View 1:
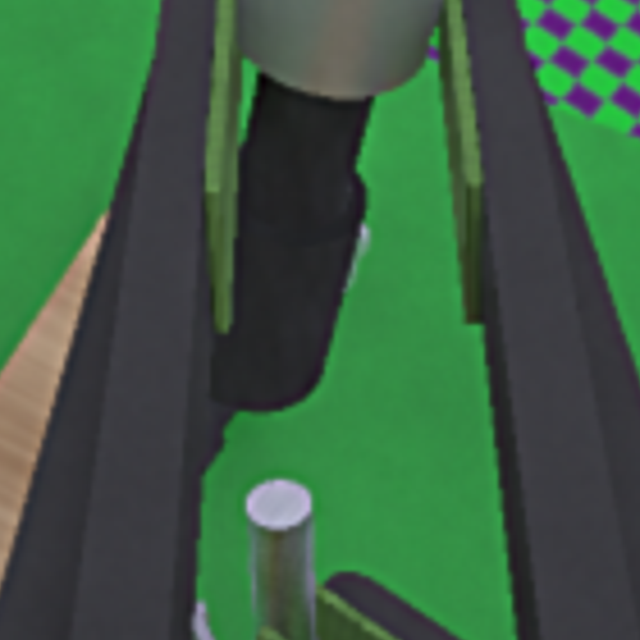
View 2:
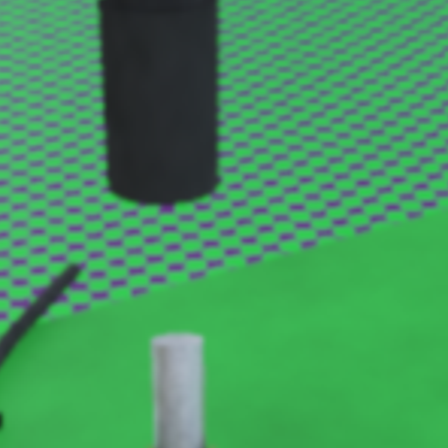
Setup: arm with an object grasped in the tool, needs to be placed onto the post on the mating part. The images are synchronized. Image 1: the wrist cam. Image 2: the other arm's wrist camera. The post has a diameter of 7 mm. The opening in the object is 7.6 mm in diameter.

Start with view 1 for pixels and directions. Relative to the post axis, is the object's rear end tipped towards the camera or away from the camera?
towards

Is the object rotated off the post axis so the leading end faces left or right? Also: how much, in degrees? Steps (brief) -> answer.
Leading end at (252, 357)
30 mm back along its center line: (302, 144)
If it were straight, that would be at (239, 113)
The difference has a component of 60.5 px right
At about 10.55 px/mm, that's 60.5 / 10.55 = 5.7 mm
Its rear end leans asin(5.7 / 30) = 11° that way, so its leading end points left
Answer: left, 11 degrees

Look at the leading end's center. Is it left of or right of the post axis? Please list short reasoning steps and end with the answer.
Leading end at (252, 357), post at (279, 504)
Gap along the axis ≈ 20.4 mm
Pushed straight on, it lands at (260, 505)
Its miss has a component of 19.0 px left
Scale that way ≈ 9.35 px/mm
Offset = 19.0 / 9.35 = 2.0 mm
Answer: left
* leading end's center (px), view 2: (163, 186)
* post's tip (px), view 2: (177, 339)
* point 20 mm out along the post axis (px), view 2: (173, 190)
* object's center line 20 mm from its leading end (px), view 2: (158, 32)
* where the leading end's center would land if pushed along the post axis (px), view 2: (168, 337)
